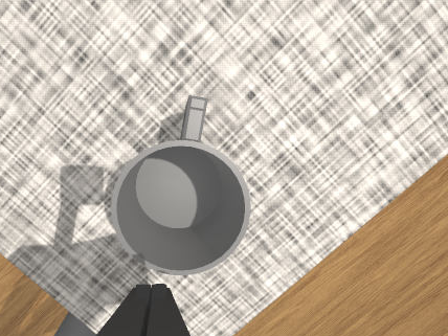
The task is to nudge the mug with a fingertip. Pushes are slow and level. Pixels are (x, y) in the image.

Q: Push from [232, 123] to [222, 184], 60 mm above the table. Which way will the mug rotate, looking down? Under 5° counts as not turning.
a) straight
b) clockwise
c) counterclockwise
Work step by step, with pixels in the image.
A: In the image, it goes mostly down.
The center of mass is at [180, 187]. Projected to the push's height, it's at [180, 192].
The push's line passes right of the center of mass.
Pushing down, right of the center of mass, turns it clockwise.
Answer: b
